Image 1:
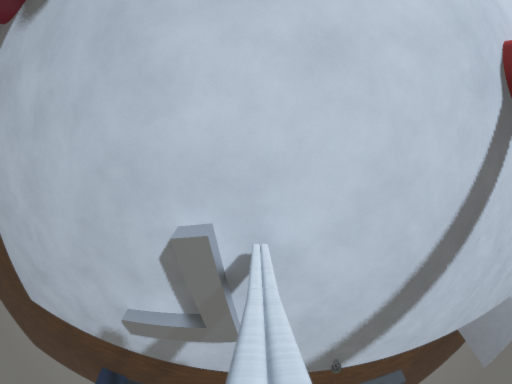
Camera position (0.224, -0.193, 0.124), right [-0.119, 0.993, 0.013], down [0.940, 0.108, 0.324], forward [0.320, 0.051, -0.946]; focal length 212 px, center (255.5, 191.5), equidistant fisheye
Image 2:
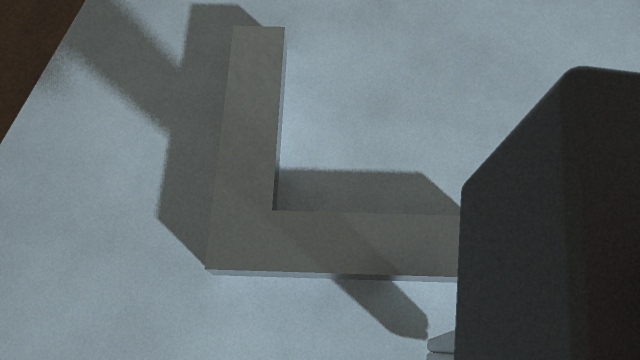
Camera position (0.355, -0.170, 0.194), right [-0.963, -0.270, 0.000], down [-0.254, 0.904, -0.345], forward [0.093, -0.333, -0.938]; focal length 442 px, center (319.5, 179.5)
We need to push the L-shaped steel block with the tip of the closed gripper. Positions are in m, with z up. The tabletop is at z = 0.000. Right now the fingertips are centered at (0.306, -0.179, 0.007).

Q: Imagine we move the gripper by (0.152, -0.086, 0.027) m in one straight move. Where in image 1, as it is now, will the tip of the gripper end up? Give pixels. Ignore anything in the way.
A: (161, 364)

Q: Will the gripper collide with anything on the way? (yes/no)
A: yes
